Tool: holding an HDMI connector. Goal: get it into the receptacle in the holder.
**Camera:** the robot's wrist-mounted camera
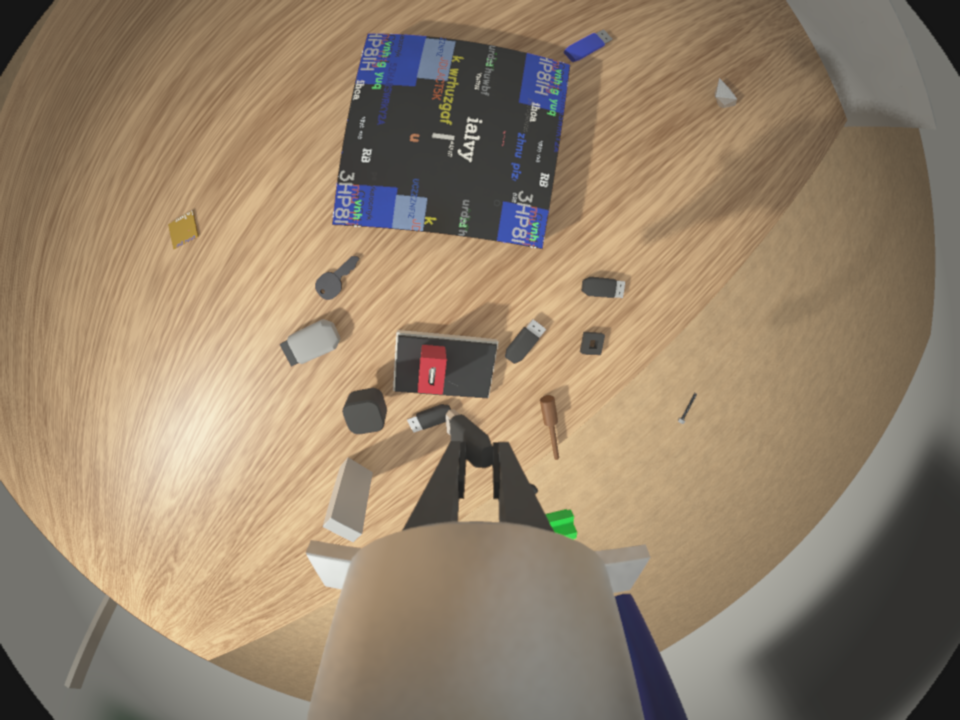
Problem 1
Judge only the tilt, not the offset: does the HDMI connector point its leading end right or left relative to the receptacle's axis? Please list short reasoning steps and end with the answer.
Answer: Leading end at x=450, y=422
30 mm back along its center line: x=478, y=448
If it were straight, that would be at x=454, y=459
The difference has a component of 24.3 px right
At about 2.33 px/mm, that's 24.3 / 2.33 = 10.4 mm
Its tail end leans asin(10.4 / 30) = 20° that way, so its leading end points left
Answer: Left

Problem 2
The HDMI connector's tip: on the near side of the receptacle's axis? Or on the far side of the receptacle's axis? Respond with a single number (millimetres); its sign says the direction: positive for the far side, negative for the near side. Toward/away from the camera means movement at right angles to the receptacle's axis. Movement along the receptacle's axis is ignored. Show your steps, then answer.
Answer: Leading end at x=450, y=422, receptacle at x=431, y=376
Gap along the axis ≈ 75.2 mm
Pushed straight in, it lands at x=444, y=364
Its miss has a component of 10.9 px to the near side
Scale that way ≈ 1.31 px/mm
Offset = 10.9 / 1.31 = 8.3 mm
Answer: -8.3

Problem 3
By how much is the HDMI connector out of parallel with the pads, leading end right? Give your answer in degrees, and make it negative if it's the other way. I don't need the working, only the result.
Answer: -28

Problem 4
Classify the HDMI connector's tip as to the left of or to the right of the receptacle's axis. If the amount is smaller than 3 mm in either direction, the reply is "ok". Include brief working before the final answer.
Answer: Leading end at x=450, y=422, receptacle at x=431, y=376
Gap along the axis ≈ 75.2 mm
Pushed straight in, it lands at x=444, y=364
Its miss has a component of 13.2 px right
Scale that way ≈ 1.43 px/mm
Offset = 13.2 / 1.43 = 9.2 mm
Answer: Right

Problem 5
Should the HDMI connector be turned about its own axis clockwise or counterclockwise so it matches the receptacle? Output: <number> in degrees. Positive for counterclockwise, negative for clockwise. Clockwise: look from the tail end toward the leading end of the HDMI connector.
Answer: -8

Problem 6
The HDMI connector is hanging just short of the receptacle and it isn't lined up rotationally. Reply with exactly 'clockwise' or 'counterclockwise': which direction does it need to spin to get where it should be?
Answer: clockwise

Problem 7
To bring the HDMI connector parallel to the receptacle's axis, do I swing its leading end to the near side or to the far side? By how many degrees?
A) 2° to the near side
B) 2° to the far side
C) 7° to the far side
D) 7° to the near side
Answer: D
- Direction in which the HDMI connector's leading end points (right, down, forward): [-0.47, -0.23, 0.85]
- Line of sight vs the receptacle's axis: 24°
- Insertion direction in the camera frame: [-0.13, -0.37, 0.92]
